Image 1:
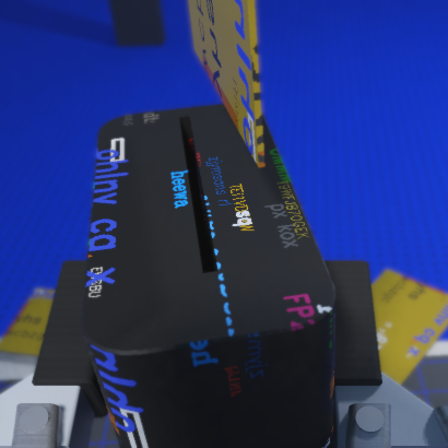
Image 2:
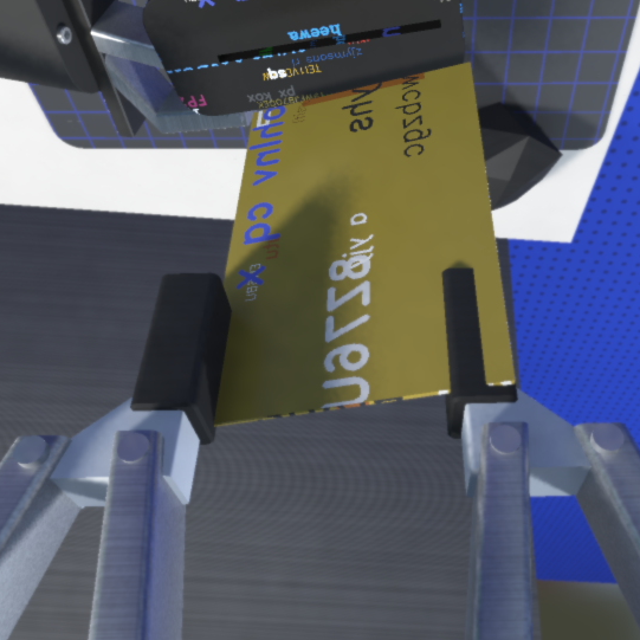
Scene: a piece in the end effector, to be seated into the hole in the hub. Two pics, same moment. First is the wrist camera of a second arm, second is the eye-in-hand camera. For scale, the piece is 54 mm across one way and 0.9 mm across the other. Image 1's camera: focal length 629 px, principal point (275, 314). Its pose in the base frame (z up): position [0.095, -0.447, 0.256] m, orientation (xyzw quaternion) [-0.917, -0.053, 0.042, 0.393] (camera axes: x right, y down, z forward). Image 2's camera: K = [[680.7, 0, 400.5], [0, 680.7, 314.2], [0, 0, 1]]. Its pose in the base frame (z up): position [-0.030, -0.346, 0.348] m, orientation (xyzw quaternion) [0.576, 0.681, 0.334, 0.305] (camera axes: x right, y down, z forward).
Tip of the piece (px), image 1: (222, 98)
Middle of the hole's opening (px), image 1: (194, 179)
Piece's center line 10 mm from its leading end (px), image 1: (216, 37)
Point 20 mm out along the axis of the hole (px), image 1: (178, 61)
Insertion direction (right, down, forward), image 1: [0.04, 0.76, 0.65]
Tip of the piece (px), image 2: (359, 89)
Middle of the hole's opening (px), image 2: (327, 41)
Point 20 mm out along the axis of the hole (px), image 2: (323, 91)
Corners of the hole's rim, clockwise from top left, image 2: (217, 55), (439, 19), (440, 27), (220, 63)
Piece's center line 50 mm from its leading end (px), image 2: (354, 243)
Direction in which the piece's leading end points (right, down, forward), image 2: [-0.02, -0.80, 0.60]
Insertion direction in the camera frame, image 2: [-0.02, -0.80, 0.60]
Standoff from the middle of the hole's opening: 11.1 mm
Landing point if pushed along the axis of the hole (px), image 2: (359, 62)
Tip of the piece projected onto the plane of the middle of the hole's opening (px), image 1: (228, 158)

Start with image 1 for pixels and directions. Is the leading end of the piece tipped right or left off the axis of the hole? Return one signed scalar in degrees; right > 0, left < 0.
0.0

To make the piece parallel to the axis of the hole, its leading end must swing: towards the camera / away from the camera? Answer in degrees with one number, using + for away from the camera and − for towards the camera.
0.0

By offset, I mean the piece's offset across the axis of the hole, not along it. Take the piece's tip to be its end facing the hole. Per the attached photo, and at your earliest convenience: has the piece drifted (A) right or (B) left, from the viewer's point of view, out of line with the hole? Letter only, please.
A

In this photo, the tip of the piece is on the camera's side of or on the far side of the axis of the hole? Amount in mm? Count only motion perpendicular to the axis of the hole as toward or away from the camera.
Far side, 6.8 mm

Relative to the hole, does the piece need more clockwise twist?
Yes.

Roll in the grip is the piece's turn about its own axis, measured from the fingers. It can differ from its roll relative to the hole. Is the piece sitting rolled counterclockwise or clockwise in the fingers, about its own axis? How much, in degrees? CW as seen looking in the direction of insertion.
Counterclockwise, 13.8°

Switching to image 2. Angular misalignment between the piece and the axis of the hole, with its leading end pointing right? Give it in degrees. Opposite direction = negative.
0.0
